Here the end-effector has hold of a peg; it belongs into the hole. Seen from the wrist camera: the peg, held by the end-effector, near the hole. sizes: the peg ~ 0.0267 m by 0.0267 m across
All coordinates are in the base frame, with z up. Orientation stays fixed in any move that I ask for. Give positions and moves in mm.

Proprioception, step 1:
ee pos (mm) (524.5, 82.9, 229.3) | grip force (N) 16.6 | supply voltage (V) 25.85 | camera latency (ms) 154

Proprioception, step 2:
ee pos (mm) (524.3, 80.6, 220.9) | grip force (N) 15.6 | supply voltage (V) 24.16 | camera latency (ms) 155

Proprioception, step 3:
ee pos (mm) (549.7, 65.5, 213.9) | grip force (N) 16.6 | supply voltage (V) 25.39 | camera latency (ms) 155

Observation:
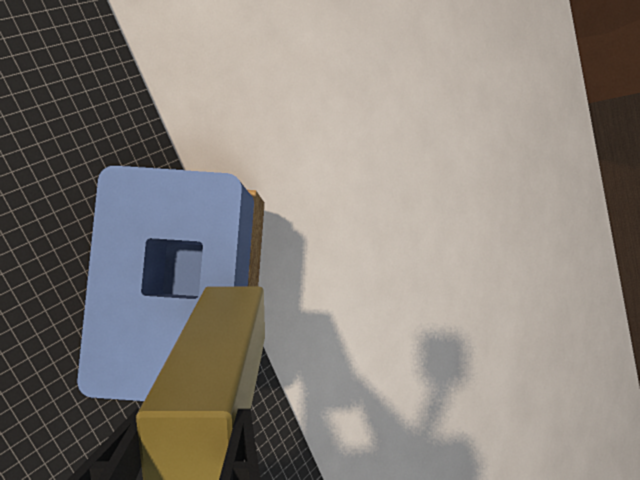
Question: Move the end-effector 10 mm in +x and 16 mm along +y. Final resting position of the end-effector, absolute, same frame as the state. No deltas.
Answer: (559.7, 81.5, 213.9)
